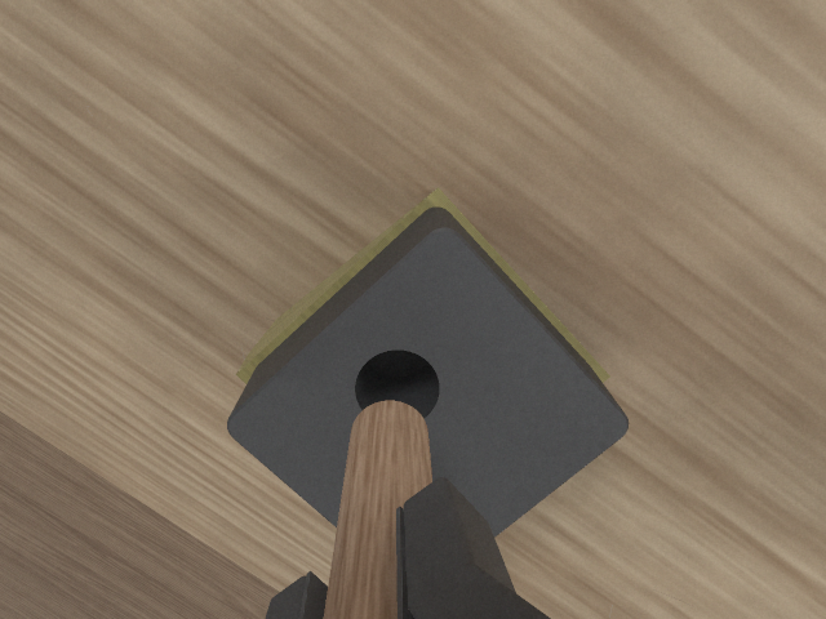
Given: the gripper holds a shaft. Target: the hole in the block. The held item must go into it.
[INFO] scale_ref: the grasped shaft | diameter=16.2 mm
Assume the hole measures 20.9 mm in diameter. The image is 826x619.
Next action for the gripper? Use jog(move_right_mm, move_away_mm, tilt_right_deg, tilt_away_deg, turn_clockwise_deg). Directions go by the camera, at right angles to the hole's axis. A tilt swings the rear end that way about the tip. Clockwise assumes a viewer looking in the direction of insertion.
jog(1.6, 1.0, 0, 0, 0)
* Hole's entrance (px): (397, 389)
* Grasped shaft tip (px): (389, 435)
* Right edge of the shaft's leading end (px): (428, 436)
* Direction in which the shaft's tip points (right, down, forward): [-0.04, -0.28, 0.96]
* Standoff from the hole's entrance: 25.0 mm
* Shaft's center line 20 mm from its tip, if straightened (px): (388, 490)
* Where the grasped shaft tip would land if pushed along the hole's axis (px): (391, 385)
